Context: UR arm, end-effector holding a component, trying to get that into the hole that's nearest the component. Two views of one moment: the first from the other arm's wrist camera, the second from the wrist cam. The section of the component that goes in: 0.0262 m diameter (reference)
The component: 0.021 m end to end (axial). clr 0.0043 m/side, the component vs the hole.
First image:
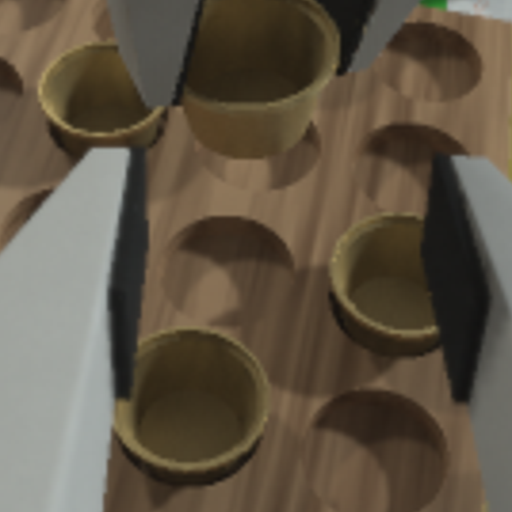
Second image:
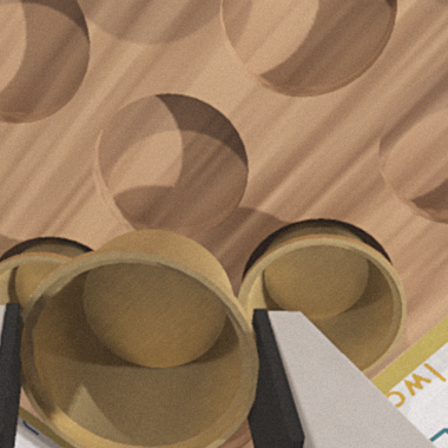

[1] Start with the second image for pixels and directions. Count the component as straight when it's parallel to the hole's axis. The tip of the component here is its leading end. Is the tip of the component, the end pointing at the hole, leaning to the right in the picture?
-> Yes
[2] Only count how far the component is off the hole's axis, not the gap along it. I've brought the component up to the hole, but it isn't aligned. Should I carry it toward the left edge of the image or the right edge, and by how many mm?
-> The left edge, 3 mm
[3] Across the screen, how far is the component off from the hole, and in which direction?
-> 3 mm to the right
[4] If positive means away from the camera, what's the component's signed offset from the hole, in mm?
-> +1 mm
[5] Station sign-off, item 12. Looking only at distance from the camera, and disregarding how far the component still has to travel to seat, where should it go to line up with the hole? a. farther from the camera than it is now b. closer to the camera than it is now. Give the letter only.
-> b
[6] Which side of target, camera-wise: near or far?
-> Far.
